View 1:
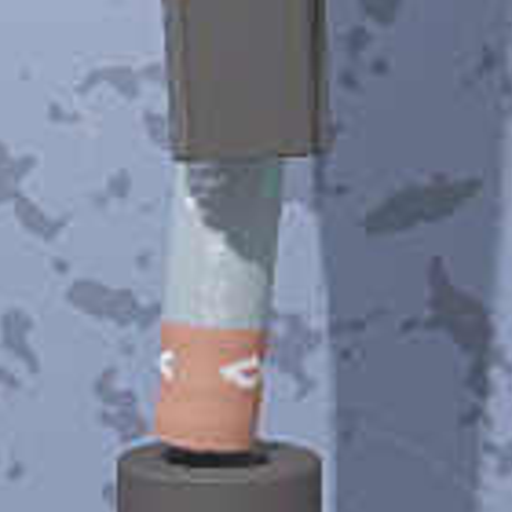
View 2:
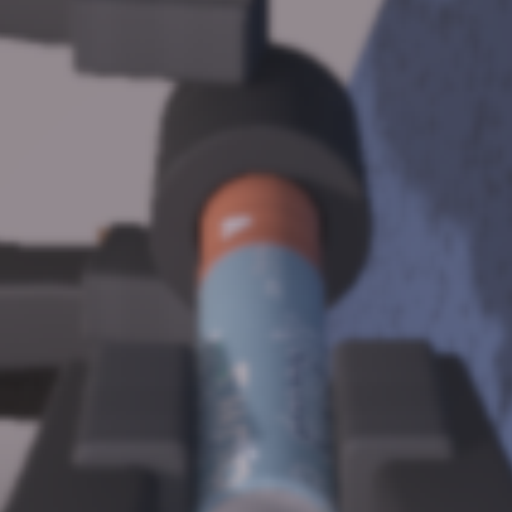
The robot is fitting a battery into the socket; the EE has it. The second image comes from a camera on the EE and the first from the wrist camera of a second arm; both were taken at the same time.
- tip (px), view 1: (204, 442)
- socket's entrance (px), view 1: (219, 456)
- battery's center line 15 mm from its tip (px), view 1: (218, 292)
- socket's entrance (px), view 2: (261, 233)
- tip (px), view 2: (260, 224)
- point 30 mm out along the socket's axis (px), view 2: (264, 398)
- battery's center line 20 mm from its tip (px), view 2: (263, 349)
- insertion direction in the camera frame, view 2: [-0.01, -0.48, 0.88]
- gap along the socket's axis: 1.4 mm
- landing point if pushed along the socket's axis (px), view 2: (260, 218)
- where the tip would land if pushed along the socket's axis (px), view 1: (204, 456)

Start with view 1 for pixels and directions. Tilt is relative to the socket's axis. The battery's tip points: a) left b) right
a

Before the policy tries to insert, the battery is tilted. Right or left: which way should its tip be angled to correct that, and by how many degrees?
Right, 6 degrees

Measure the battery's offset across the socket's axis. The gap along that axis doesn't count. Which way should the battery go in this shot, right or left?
It should go right.

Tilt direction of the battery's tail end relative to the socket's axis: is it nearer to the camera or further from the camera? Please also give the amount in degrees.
0 deg
